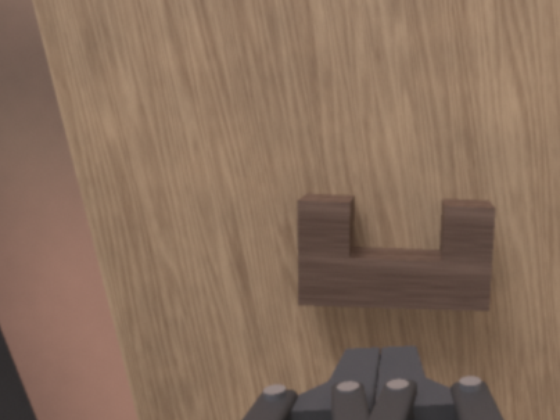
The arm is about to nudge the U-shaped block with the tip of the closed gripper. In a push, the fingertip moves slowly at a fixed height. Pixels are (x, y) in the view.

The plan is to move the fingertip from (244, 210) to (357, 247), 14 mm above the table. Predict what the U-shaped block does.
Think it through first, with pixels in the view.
In the view, it goes mostly right.
The center of mass is at (396, 259).
The push's line passes through the center of mass.
Pushing right, through the center of mass, slides it with almost no turn.
Answer: It slides along with almost no turn.
